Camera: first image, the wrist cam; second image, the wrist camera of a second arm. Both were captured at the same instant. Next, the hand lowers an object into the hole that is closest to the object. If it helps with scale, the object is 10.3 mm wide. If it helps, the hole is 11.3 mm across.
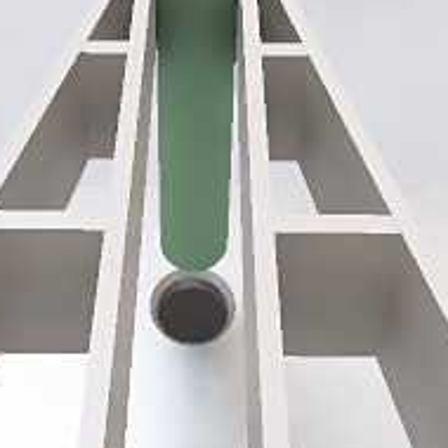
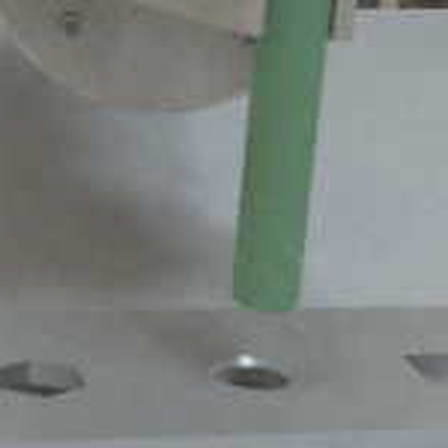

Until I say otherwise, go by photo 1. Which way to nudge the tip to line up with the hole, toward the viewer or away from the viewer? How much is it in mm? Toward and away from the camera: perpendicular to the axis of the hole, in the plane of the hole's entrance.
toward, 1.7 mm

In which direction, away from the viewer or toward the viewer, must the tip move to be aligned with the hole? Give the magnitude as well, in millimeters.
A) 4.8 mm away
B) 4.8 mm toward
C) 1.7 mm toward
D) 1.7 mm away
C

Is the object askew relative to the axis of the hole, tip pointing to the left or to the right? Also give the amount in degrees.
right, 1 degree

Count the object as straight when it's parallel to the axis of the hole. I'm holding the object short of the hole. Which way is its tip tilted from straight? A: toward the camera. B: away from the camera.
B

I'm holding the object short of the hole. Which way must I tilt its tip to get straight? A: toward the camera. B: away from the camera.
A
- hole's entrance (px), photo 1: (192, 304)
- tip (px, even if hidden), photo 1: (194, 244)
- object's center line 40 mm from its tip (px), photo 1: (196, 45)
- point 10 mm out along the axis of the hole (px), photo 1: (194, 262)
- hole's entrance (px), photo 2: (254, 373)
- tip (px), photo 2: (264, 304)
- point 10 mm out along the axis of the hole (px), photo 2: (259, 311)
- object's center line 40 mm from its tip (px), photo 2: (291, 34)
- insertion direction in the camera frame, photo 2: [-0.10, 0.91, 0.41]
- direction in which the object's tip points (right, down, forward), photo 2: [-0.11, 0.92, 0.37]
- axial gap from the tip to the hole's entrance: 11.8 mm
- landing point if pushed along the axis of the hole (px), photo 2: (257, 377)
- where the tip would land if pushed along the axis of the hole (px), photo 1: (192, 294)
